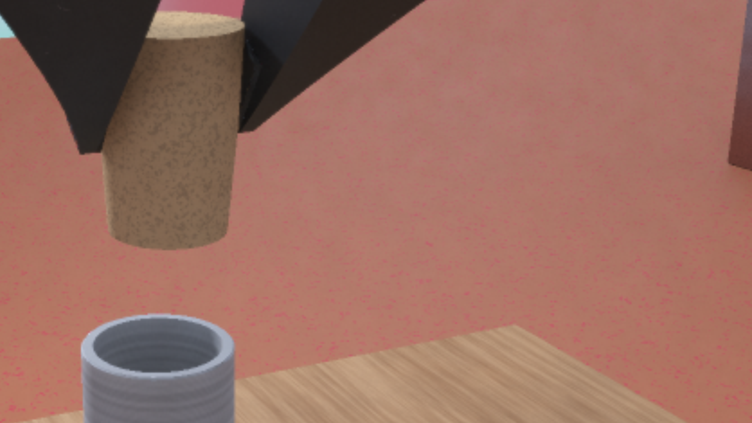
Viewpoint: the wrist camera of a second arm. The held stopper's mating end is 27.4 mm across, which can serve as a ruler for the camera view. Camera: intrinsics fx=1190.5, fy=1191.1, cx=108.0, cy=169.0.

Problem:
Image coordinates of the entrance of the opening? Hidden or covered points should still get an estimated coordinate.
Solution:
[157, 343]

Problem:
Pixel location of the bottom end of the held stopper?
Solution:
[167, 228]

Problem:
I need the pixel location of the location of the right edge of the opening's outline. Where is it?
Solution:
[222, 343]

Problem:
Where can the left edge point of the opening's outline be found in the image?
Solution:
[92, 344]

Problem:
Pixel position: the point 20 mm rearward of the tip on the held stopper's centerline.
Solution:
[168, 133]

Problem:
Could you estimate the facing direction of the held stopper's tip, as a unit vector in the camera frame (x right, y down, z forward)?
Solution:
[0.01, 0.96, 0.29]

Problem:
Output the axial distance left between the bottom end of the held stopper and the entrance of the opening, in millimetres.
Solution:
27.7

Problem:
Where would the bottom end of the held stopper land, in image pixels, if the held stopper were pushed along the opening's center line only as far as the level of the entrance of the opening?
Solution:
[169, 353]

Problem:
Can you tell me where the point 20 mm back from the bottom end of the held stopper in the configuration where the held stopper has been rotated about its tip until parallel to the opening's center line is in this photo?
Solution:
[166, 133]

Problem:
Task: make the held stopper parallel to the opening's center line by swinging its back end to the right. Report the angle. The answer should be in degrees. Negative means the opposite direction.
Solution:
-1

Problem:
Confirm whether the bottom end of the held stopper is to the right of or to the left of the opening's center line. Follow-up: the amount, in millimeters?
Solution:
2.4 mm right

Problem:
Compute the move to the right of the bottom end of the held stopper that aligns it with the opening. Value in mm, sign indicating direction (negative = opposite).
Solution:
-2.4

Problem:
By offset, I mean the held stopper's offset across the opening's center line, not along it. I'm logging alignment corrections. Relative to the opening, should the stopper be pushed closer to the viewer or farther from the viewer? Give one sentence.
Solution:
It should be pushed farther from the viewer.
